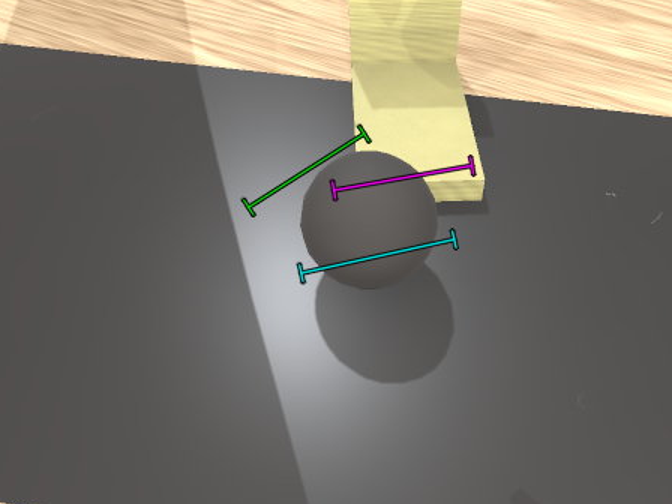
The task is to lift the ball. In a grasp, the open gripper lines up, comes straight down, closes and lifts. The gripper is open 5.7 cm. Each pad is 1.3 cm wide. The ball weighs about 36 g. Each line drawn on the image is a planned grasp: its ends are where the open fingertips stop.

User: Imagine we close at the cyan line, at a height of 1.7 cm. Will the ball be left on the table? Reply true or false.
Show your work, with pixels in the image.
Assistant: Open fingertips: (301, 273) and (454, 239)
Way in: clear.
The fingers overlap it by 3.1 cm from their tips.
Width at the pads: 4.7 cm
Once gripped, the pads press on it about 20° from head-on.
Weight: about 36 g
Center of mass: (369, 221), 1.1 cm horizontally from the middle of where it's gripped
The pads can hold that.
Answer: false
